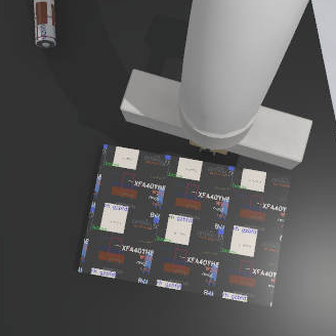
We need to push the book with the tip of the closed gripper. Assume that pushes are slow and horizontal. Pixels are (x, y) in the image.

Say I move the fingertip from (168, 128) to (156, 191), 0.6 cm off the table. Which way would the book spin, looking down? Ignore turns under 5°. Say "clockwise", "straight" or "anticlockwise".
anticlockwise
